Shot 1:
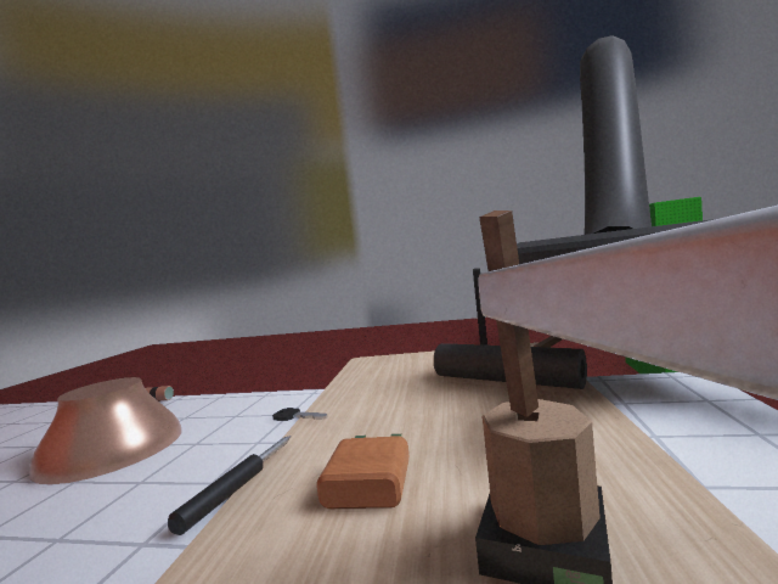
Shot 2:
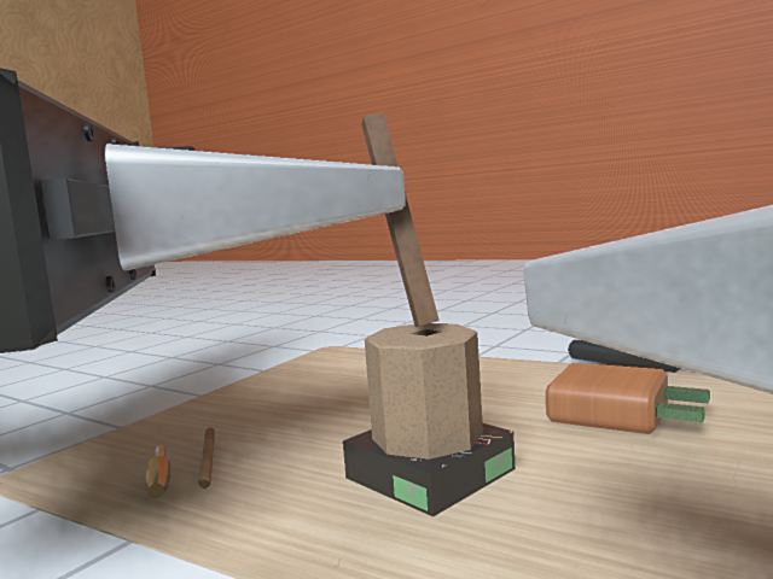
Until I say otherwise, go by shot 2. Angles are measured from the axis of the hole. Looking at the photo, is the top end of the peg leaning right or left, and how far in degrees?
Left, 11°

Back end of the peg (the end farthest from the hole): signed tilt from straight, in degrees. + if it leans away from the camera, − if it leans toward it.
12°

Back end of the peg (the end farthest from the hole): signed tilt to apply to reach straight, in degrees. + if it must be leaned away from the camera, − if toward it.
-12°

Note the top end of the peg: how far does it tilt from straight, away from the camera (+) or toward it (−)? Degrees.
12°
